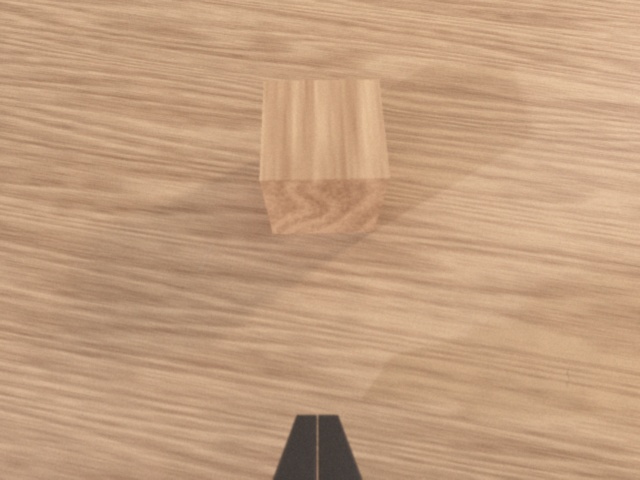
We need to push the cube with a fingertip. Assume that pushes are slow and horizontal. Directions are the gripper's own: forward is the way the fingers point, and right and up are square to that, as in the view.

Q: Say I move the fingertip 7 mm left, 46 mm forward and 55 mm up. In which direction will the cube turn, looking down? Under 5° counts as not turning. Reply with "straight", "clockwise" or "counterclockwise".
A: clockwise

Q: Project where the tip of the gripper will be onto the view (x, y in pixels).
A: (293, 178)

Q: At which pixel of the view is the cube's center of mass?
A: (322, 161)

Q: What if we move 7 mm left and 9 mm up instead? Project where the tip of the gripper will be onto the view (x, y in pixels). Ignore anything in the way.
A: (289, 396)

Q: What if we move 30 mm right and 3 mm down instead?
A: (436, 436)

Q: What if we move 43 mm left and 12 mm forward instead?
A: (161, 396)
